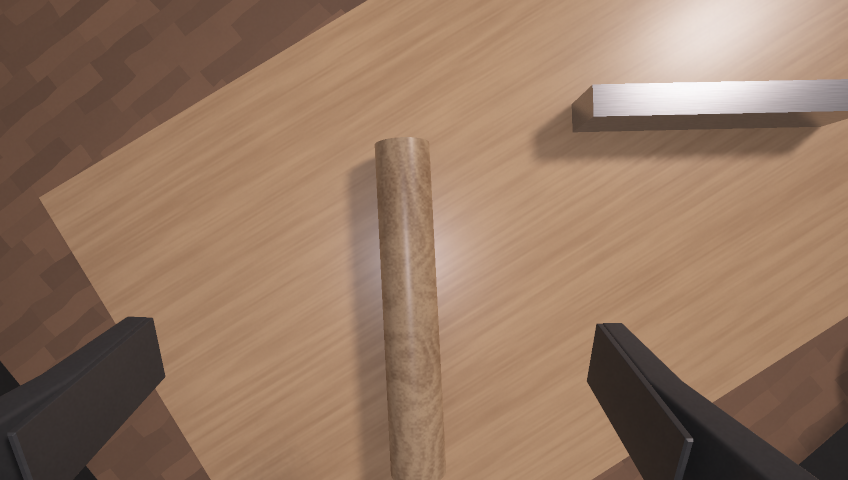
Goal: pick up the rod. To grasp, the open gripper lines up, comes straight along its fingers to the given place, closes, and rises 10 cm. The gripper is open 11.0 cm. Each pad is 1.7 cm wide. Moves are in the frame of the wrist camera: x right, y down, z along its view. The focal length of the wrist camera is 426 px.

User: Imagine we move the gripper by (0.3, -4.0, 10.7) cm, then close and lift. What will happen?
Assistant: The fingers miss it, and close on air.
